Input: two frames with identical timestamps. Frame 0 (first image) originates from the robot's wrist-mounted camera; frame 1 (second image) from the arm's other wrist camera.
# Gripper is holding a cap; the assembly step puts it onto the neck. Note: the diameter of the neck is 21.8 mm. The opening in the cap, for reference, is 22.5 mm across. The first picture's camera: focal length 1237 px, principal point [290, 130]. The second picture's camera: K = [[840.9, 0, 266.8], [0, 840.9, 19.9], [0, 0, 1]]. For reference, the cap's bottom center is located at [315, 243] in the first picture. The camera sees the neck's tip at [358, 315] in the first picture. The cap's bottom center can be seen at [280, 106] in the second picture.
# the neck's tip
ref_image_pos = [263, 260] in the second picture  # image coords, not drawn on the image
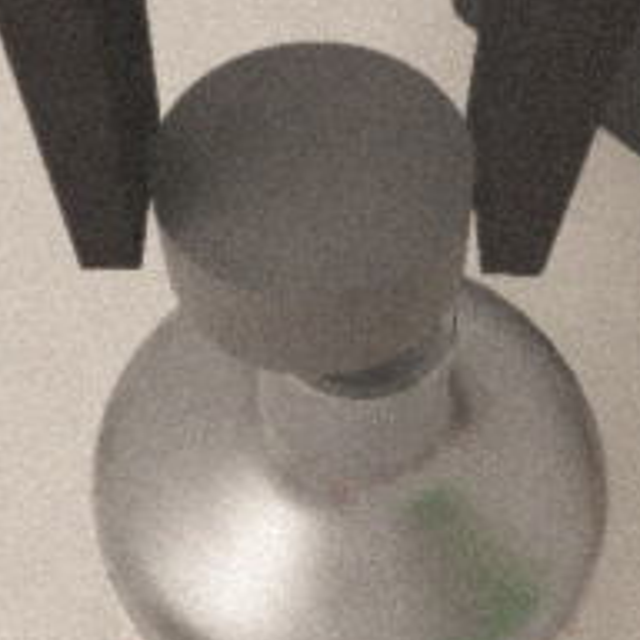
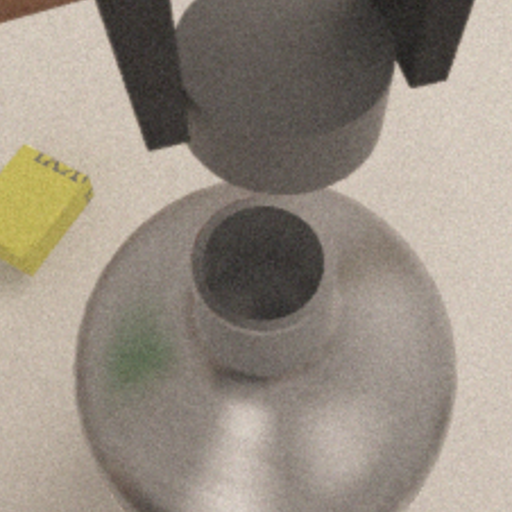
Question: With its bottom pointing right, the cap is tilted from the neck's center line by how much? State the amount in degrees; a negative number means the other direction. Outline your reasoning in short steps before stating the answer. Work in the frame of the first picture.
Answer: Bottom at [315, 243]
10 mm back along its center line: [311, 175]
If it were straight, that would be at [316, 172]
The difference has a component of 4.7 px left
At about 11.88 px/mm, that's 4.7 / 11.88 = 0.4 mm
Its back end leans asin(0.4 / 10) = 2° that way, so its bottom points right
Answer: 2
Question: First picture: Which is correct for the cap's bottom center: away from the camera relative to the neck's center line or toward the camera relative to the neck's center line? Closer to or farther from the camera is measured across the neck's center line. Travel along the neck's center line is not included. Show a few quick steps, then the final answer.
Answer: The first picture: bottom at [315, 243], neck at [358, 315]
The second picture: bottom at [280, 106], neck at [263, 260]
Let g be the gap along the axis, d the offset away from the first picture's camera, and s the offset to the right in the first picture
s ≈ -4.6 mm
In the first picture it looks 6.1 mm out along the axis: 0.55 g + 0.84 d + 0.03 s = 6.1
In the second picture it looks 19.4 mm out along the axis: 0.42 g - 0.88 d - 0.19 s = 19.4
Solving: g = 25.2 mm, d = -9.0 mm
Answer: Toward
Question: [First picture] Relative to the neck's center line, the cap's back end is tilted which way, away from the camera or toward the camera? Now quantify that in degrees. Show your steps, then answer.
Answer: If it were straight, the cap would be seen about 36° from end-on
It's seen about 35° from end-on
Its back end leans 36 - 35 = 1° toward the camera, so its bottom points away from the camera
Answer: 1° toward
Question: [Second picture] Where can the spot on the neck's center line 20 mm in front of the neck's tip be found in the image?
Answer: [262, 192]
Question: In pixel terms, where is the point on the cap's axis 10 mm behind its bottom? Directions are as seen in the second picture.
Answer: [283, 57]
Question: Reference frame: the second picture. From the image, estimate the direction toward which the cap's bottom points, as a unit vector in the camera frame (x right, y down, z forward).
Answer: [-0.03, 0.69, 0.73]
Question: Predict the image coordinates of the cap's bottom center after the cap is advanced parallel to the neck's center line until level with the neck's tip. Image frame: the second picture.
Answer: [279, 201]
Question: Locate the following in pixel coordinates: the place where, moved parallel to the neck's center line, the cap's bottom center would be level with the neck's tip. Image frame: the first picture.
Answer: [313, 384]
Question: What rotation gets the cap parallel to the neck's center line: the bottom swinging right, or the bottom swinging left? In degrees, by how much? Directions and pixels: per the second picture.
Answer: 2° right
